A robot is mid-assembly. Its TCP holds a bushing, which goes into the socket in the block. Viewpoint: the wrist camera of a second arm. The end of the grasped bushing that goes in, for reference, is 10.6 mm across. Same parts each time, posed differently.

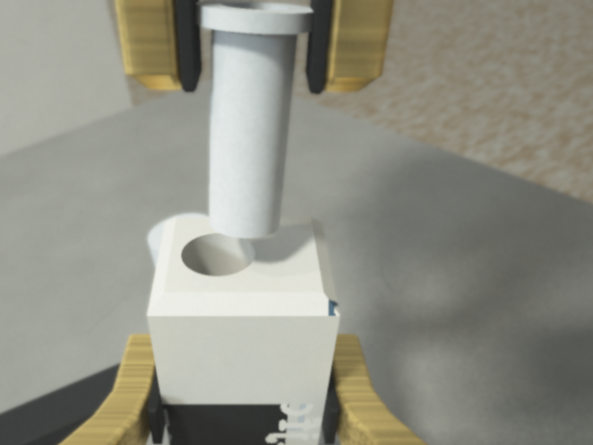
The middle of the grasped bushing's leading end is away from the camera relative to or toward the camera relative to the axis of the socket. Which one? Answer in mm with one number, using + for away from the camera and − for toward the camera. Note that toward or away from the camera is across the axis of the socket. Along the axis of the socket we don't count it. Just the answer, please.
-2
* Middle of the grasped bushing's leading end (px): [244, 222]
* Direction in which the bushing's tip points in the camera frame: [-0.05, 0.80, 0.60]

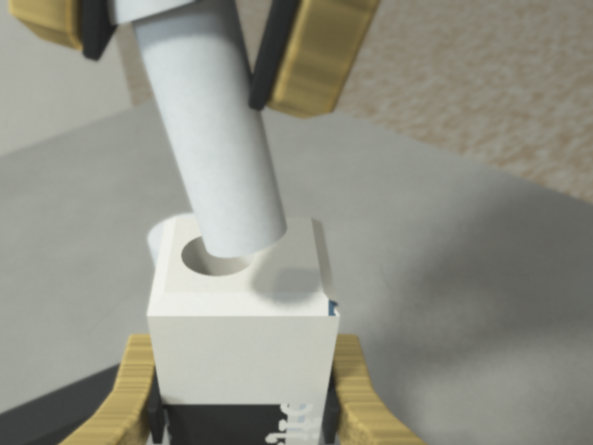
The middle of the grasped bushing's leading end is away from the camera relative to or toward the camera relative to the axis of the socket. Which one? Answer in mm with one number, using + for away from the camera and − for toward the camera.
-14
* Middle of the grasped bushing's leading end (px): [246, 236]
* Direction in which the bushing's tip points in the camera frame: [0.26, 0.78, 0.57]

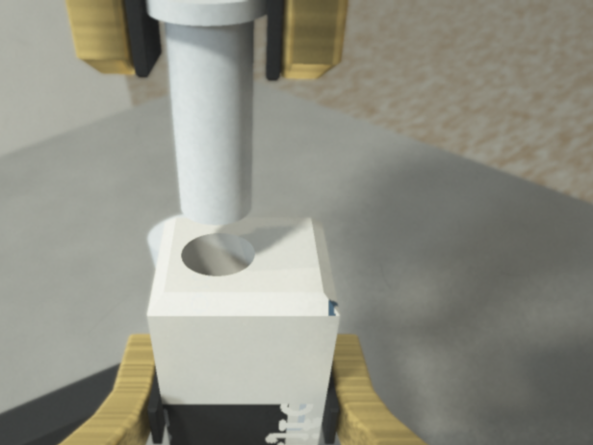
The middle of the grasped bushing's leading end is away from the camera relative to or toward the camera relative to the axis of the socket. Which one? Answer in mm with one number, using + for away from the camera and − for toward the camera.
0
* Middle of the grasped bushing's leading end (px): [216, 205]
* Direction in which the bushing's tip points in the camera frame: [0.00, 0.71, 0.71]
